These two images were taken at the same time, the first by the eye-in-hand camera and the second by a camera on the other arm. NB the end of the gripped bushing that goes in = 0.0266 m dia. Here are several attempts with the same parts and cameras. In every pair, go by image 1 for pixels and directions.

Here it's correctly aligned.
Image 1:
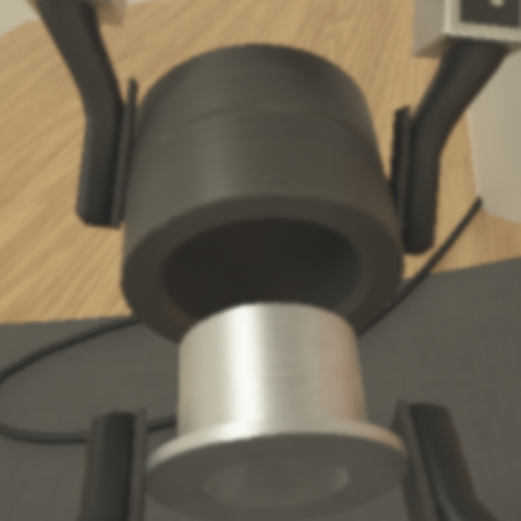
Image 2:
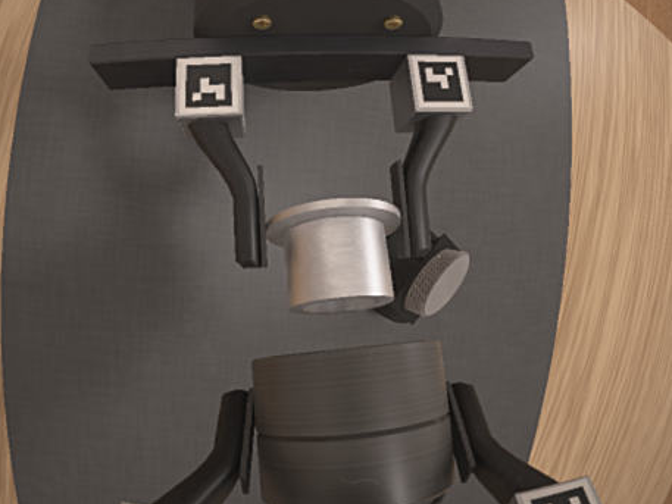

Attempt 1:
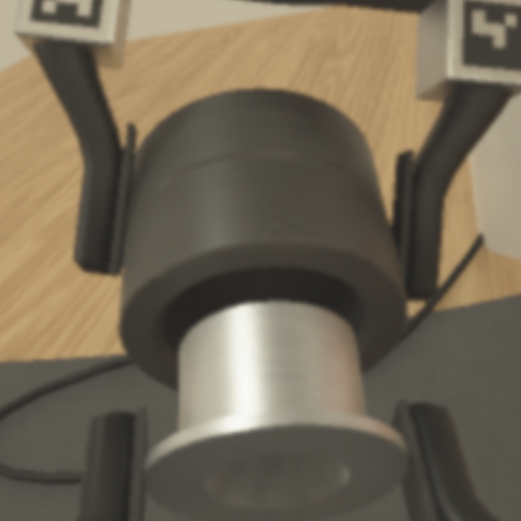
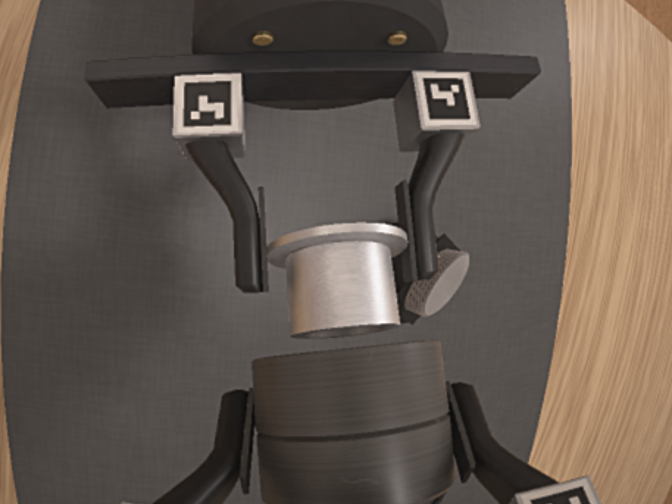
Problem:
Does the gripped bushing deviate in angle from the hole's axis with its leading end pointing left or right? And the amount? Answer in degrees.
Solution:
Right, 0.1 deg
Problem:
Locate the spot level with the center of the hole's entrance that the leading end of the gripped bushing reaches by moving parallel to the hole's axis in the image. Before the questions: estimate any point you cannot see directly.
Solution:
(265, 326)

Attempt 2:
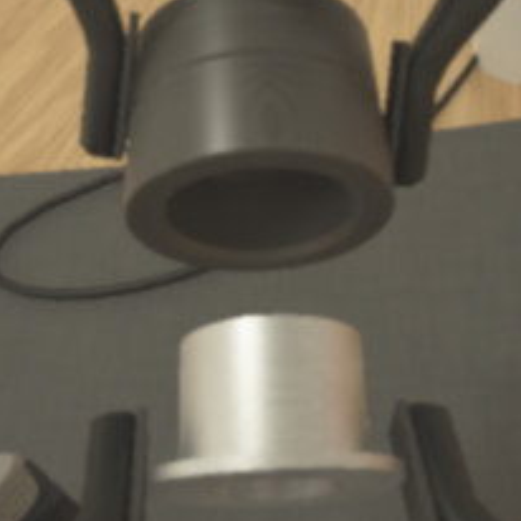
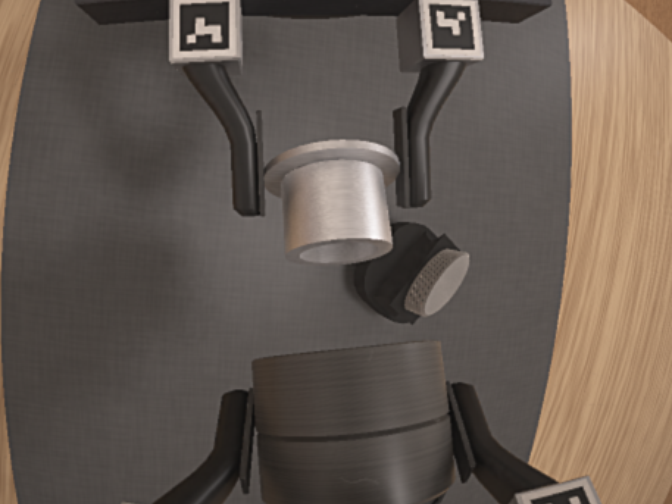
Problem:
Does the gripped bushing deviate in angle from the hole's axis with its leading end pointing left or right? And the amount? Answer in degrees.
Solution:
Right, 0.3 deg
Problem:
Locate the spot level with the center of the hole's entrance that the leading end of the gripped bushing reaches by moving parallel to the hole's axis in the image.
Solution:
(263, 204)

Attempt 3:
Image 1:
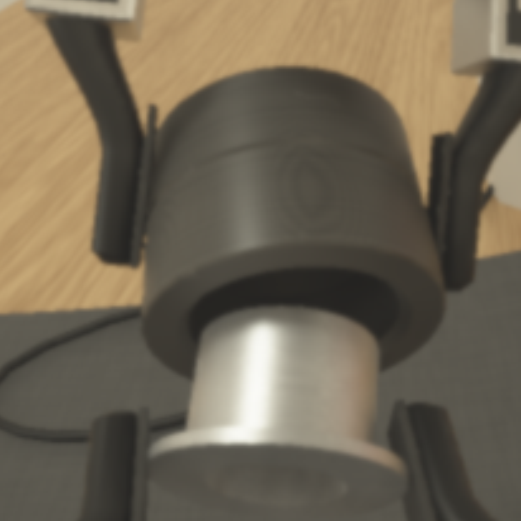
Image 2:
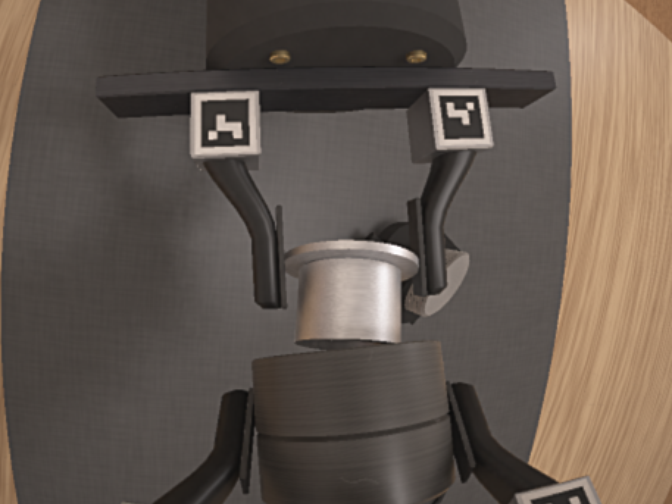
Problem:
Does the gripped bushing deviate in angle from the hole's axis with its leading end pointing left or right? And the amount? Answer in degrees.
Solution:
Right, 8.5 deg
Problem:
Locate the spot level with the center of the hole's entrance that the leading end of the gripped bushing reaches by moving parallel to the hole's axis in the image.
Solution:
(288, 338)

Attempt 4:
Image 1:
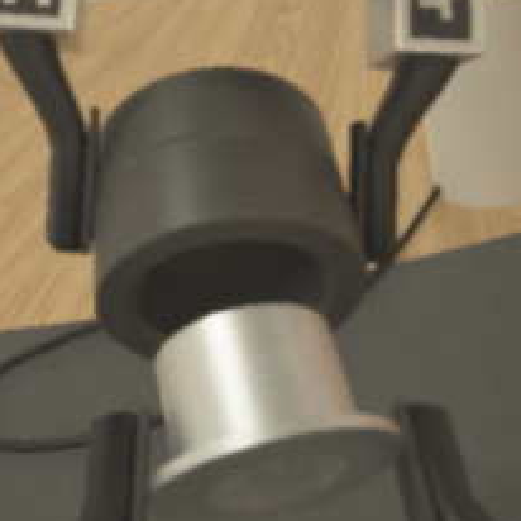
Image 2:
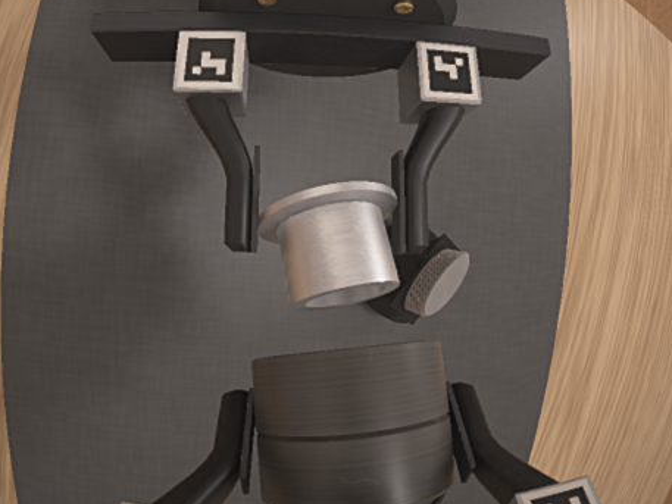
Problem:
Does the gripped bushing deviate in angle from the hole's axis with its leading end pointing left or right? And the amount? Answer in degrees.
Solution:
Left, 5.9 deg
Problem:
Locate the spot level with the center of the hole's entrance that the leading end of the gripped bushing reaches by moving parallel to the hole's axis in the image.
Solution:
(233, 282)
